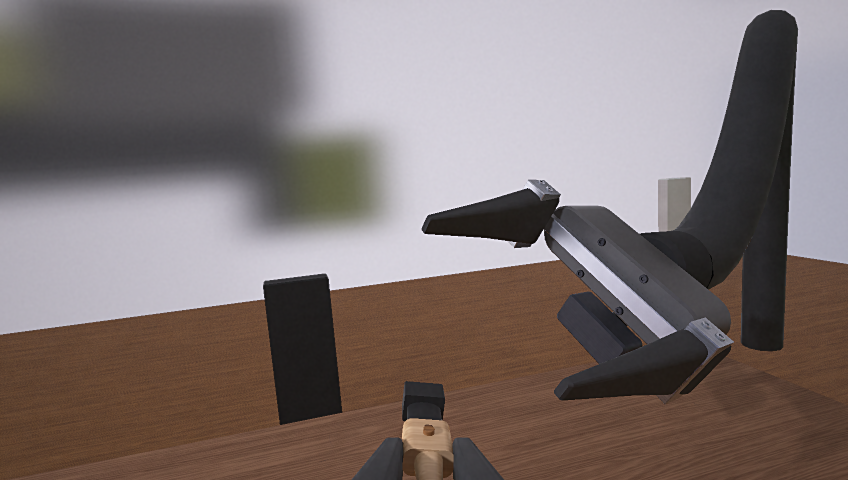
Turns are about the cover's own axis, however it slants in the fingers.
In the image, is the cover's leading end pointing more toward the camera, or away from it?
Away
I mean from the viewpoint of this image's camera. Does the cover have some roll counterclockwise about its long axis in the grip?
No
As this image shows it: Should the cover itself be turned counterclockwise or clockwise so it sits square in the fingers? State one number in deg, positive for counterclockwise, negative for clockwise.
6
